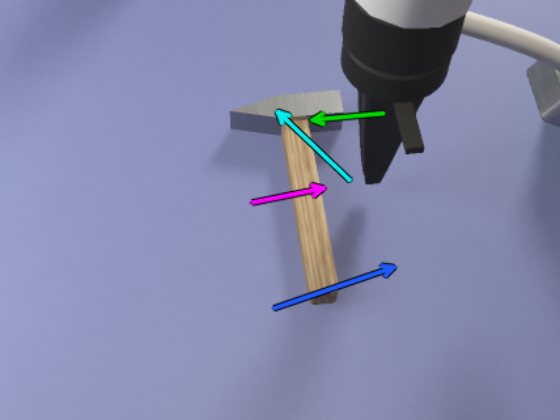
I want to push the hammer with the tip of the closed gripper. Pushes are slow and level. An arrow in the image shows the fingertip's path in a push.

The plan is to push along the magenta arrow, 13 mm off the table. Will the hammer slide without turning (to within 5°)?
No.
